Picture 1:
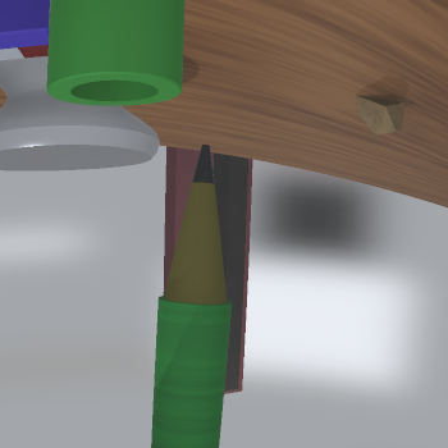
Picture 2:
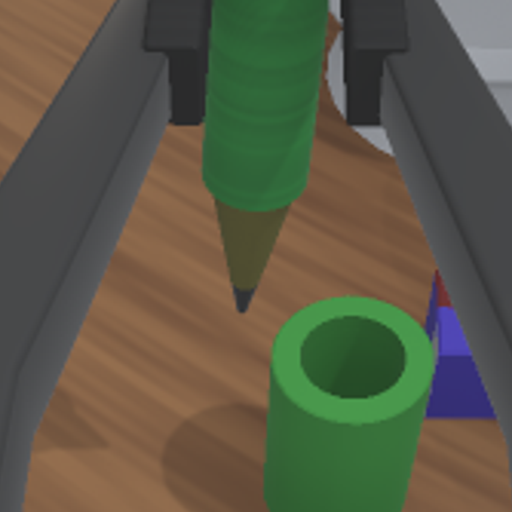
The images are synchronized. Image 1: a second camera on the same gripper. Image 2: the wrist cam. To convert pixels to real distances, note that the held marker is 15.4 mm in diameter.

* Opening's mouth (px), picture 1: (114, 91)
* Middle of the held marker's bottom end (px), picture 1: (205, 145)
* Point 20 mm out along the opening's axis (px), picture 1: (112, 183)
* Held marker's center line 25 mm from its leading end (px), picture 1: (197, 262)
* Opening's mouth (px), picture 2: (353, 356)
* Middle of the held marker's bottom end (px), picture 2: (241, 310)
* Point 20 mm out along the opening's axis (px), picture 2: (362, 285)
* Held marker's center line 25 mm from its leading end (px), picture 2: (251, 208)
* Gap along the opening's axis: 11 mm
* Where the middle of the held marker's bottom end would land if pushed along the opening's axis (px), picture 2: (240, 349)
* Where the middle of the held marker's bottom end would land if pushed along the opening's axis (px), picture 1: (207, 93)
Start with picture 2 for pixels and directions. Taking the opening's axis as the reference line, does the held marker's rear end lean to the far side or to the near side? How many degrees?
Far side, 1.5 degrees
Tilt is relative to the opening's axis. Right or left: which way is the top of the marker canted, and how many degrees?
Right, 2.1 degrees
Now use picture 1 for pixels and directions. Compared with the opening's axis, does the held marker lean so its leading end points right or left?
Right
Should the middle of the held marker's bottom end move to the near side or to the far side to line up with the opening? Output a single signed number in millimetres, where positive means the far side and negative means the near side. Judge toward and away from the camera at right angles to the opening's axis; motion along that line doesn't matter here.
0
